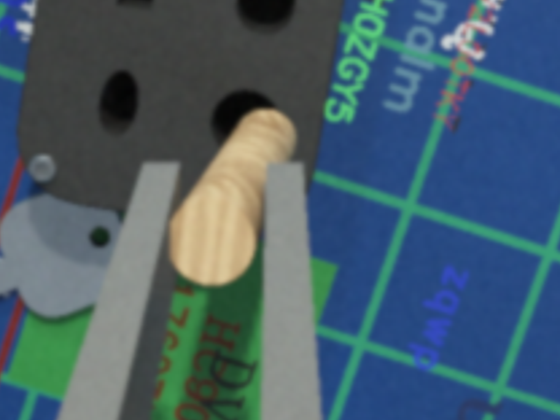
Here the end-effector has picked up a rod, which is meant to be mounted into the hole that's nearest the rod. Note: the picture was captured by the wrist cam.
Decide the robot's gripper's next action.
Swing the rod's tail end 5.4 degrees right, pivoting on its tip. Move the rod 3 mm left and 2 mm up in the image. Then guide it straight in.
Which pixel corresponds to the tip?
(265, 139)
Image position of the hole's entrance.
(245, 124)
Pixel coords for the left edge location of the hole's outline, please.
(210, 124)
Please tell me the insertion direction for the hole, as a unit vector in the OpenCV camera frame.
[0.00, -0.09, 1.00]
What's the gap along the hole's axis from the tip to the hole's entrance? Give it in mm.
Can't tell exactly from nearly end-on: about 0 to 17 mm. A look from the side would help.
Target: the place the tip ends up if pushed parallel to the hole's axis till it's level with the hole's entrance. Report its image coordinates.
(266, 135)
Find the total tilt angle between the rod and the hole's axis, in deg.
5.4 degrees
